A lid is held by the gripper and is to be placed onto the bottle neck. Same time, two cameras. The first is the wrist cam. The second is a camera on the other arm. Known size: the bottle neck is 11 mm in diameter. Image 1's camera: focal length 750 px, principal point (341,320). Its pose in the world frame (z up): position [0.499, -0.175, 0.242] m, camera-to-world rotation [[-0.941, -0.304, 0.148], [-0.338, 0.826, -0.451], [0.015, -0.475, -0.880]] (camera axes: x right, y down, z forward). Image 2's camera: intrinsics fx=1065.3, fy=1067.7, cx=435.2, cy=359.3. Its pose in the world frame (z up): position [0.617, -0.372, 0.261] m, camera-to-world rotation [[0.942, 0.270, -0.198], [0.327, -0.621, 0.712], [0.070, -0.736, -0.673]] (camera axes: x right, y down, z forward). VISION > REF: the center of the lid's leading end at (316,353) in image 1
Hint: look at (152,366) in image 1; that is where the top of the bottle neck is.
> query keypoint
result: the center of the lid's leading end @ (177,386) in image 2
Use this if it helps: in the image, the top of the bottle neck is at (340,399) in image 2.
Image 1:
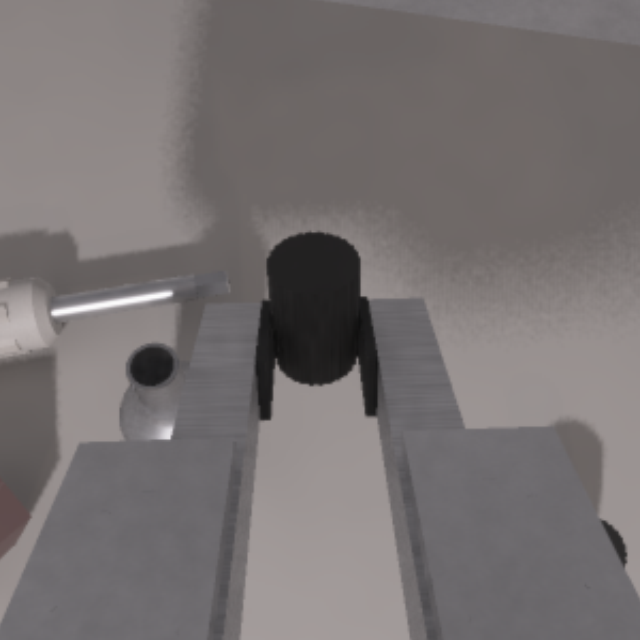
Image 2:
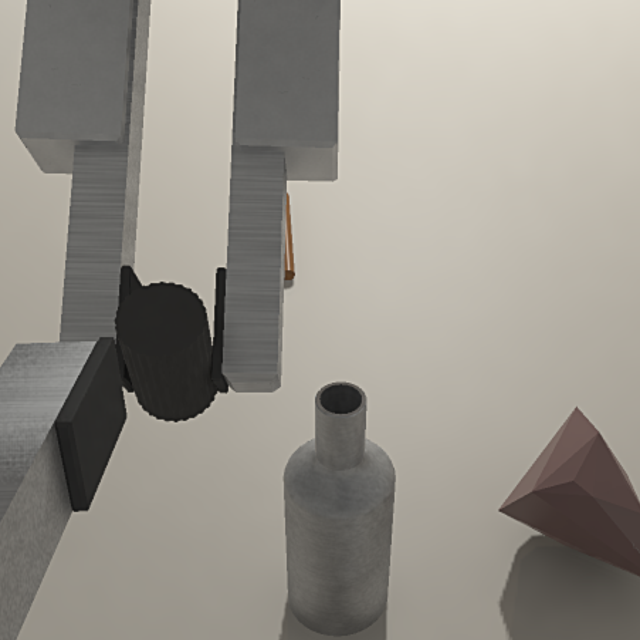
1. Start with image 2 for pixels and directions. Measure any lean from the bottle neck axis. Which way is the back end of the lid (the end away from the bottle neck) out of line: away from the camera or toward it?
Toward it
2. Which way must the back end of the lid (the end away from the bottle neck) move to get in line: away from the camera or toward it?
Away from the camera
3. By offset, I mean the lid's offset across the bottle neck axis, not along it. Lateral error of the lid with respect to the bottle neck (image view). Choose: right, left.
Left
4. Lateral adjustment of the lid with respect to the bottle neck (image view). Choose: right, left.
Right
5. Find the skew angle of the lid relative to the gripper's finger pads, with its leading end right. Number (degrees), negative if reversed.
0
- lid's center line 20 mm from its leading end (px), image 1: (314,281)
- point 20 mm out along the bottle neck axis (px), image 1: (129,319)
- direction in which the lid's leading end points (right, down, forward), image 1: [0.00, 0.69, 0.72]
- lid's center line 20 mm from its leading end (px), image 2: (164,332)
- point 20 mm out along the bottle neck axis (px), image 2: (341,327)
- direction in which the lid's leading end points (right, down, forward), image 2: [-0.08, 0.53, 0.84]
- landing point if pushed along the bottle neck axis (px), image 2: (178,397)
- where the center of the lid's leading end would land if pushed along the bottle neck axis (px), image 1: (316,360)
